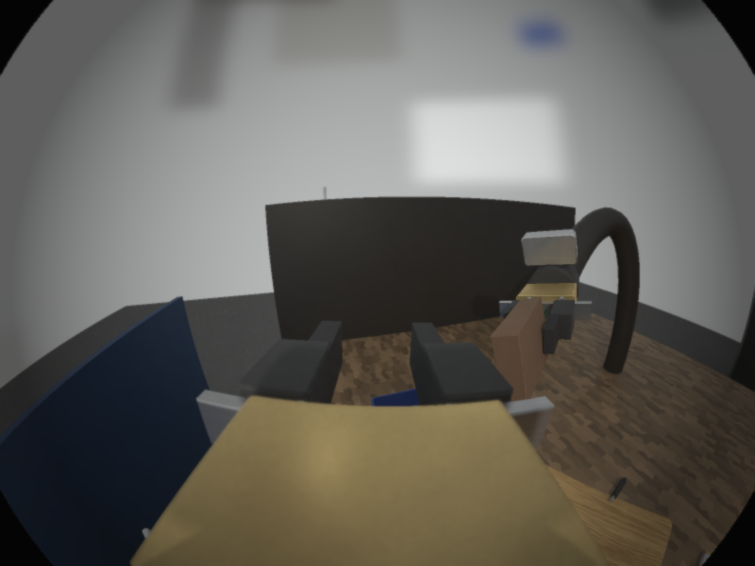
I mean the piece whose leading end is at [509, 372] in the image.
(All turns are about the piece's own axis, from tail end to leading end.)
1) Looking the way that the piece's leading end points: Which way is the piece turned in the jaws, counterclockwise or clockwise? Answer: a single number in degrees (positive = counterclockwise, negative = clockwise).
-8.3
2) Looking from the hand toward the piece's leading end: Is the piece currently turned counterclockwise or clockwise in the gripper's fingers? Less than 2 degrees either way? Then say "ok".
clockwise
